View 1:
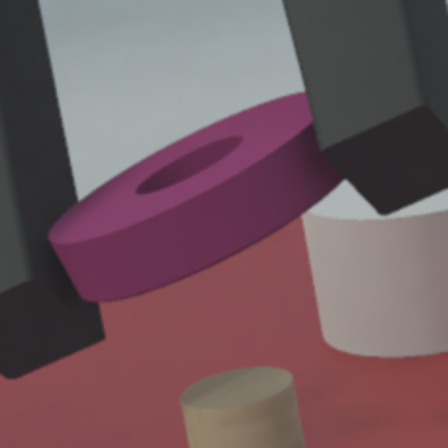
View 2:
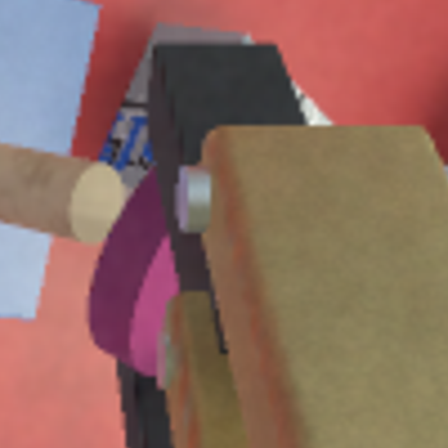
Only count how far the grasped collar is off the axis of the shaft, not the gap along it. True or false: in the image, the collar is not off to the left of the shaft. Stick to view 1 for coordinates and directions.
True
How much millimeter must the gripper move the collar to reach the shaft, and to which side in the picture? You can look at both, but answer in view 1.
1.1 mm to the left
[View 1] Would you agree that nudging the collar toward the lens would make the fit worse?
No
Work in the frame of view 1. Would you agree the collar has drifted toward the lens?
No
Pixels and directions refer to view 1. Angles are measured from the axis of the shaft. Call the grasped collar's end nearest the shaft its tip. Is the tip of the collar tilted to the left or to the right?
The tip is tilted to the right.
